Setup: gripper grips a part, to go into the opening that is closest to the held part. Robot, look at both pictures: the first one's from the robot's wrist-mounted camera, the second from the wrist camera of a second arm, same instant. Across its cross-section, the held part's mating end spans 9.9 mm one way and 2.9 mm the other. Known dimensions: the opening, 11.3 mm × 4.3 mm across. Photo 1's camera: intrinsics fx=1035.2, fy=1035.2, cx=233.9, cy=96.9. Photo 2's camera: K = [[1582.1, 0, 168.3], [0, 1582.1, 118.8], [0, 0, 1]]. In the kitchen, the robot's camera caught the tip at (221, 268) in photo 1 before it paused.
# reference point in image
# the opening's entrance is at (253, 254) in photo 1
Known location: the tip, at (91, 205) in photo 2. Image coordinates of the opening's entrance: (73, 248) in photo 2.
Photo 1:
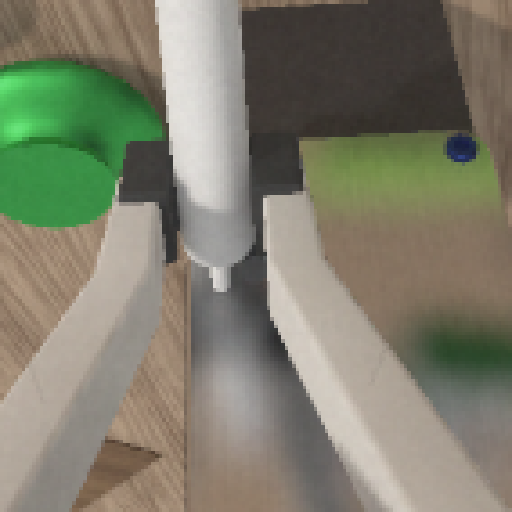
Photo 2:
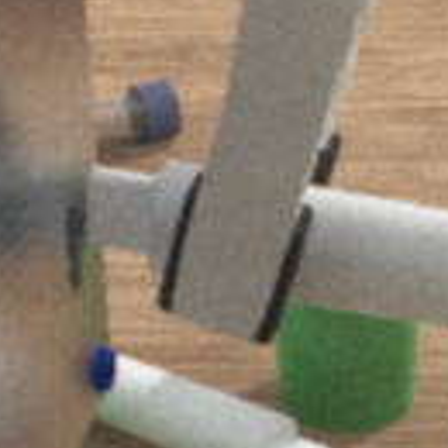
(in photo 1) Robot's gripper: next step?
Tilt the part's back end 6° to the near side, pivoting on its tip. Shift the part 5.6 mm right and 2.5 mm to the far side. Then push it straight in.

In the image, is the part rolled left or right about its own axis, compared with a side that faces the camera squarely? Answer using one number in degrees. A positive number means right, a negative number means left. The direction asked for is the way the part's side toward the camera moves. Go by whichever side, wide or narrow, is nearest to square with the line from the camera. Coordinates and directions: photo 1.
-3

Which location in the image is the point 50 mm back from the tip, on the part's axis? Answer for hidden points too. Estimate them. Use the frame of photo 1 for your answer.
(199, 26)

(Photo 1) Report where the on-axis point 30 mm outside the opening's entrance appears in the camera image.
(243, 137)

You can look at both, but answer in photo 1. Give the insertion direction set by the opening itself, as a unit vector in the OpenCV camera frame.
[0.06, 0.68, 0.73]

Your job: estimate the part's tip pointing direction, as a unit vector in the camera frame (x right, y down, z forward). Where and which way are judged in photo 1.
[0.05, 0.75, 0.65]

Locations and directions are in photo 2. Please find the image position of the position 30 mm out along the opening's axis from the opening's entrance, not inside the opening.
(333, 270)

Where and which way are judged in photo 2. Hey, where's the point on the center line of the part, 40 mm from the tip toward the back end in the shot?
(433, 267)

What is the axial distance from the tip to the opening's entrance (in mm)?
0.6 mm

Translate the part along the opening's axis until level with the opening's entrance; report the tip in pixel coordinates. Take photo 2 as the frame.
(86, 205)

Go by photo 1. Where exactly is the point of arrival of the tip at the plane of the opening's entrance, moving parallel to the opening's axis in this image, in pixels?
(221, 270)
